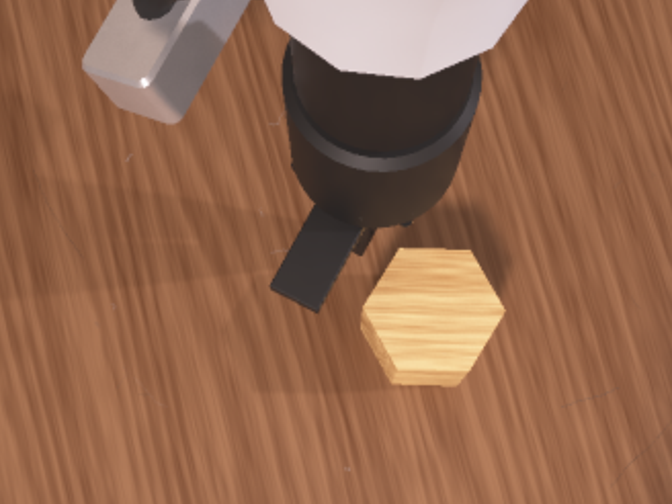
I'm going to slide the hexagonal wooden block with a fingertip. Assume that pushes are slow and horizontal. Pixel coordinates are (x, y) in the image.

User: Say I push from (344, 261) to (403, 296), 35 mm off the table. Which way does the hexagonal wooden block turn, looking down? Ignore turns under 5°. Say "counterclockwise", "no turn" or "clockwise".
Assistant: no turn

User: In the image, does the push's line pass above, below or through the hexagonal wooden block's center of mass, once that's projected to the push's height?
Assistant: Through it

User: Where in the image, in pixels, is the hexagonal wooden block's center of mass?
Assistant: (429, 320)

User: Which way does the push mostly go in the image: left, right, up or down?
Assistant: right
